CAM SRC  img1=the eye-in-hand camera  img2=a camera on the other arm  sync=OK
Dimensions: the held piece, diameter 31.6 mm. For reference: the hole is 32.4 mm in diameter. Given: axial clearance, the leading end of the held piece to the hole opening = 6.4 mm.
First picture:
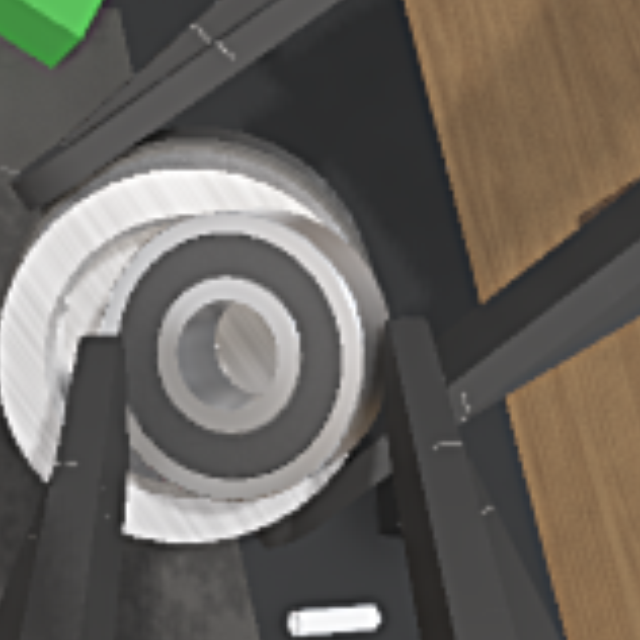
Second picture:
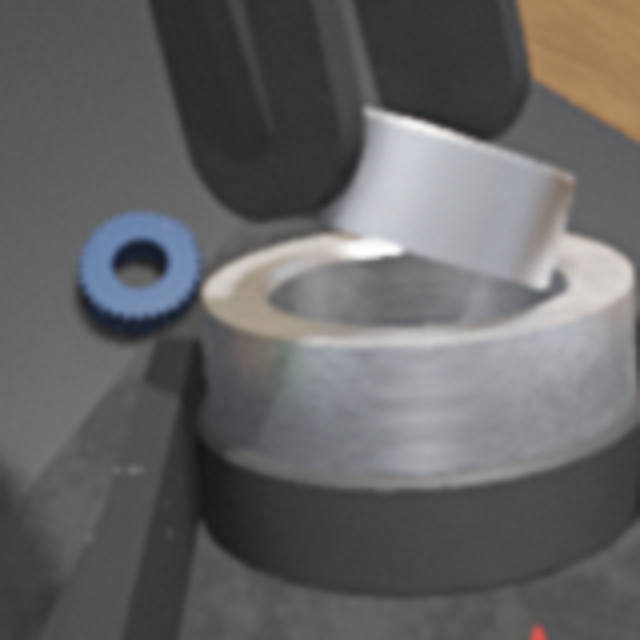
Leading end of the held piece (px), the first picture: (262, 343)
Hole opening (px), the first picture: (188, 357)
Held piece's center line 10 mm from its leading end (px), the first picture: (231, 353)
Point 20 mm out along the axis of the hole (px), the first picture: (182, 411)
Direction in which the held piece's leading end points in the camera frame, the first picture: [0.32, 0.10, 0.94]
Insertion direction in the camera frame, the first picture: [-0.05, -0.07, 1.00]
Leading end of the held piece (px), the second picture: (397, 242)
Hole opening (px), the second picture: (419, 277)
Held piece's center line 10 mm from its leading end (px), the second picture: (426, 147)
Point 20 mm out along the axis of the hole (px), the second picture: (411, 94)
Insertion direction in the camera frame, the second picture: [0.04, 1.00, 0.08]
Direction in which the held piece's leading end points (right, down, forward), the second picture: [-0.29, 0.94, -0.16]
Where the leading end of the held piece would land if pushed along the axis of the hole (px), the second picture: (399, 303)
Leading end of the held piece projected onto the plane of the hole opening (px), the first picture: (262, 328)
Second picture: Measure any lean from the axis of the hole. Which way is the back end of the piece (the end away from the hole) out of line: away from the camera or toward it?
Away from the camera
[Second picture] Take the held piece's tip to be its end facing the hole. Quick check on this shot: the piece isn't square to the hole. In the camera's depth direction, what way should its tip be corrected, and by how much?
Away from the camera, 13°
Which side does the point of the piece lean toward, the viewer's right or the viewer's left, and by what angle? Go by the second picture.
The viewer's left, 20°
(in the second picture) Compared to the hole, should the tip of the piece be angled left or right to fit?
Right.
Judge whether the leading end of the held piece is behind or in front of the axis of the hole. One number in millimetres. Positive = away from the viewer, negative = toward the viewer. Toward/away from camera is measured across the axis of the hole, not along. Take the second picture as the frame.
-9
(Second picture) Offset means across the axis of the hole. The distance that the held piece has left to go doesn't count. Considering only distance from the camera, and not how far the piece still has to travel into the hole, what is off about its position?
It is too close to the camera
